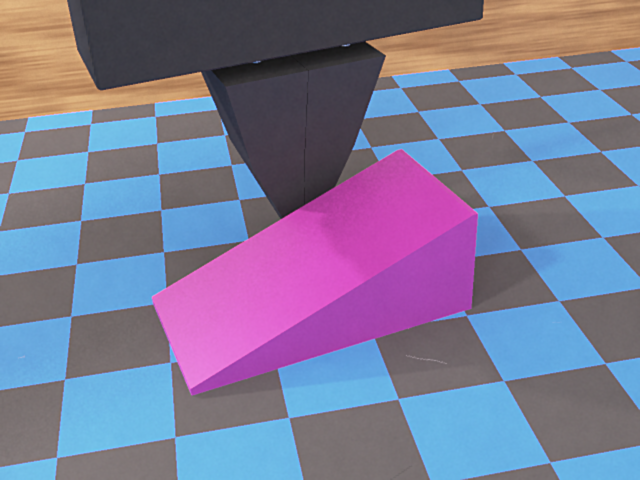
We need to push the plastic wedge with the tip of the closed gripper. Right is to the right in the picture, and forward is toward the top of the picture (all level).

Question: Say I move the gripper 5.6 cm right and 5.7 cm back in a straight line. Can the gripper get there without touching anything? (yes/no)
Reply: no
